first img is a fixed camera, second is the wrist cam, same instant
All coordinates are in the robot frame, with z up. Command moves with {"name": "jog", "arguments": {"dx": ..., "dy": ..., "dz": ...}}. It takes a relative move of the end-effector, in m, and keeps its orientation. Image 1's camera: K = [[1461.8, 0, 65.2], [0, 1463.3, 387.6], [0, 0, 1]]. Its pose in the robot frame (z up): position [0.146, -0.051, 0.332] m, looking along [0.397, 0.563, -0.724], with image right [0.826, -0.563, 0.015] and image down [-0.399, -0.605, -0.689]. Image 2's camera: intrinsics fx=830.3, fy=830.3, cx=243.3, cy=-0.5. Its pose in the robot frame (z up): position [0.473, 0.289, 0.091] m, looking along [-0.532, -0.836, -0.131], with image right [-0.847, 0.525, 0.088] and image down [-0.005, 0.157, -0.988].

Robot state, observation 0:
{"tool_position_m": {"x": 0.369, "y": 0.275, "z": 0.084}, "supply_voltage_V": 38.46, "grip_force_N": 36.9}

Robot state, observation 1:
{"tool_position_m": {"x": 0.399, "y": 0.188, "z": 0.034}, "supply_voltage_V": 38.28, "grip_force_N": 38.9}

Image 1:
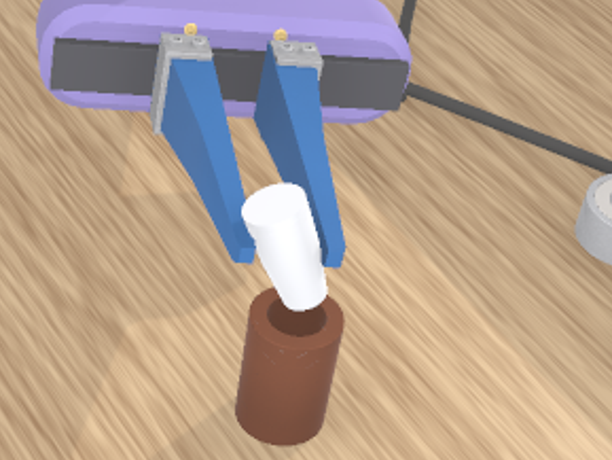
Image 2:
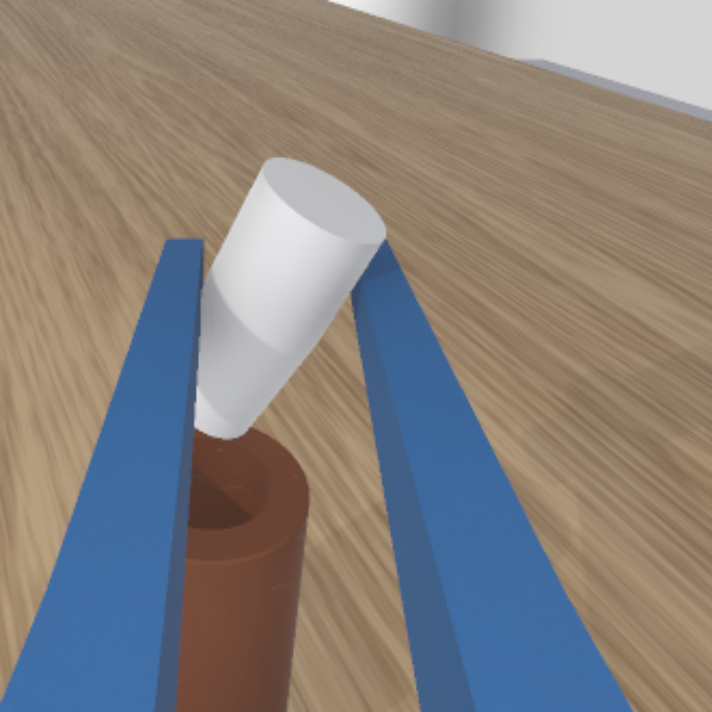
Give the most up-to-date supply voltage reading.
38.28 V
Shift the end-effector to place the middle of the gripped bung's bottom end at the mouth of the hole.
{"name": "jog", "arguments": {"dx": 0.001, "dy": 0.003, "dz": -0.012}}
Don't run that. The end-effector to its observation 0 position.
{"name": "jog", "arguments": {"dx": -0.030, "dy": 0.087, "dz": 0.050}}
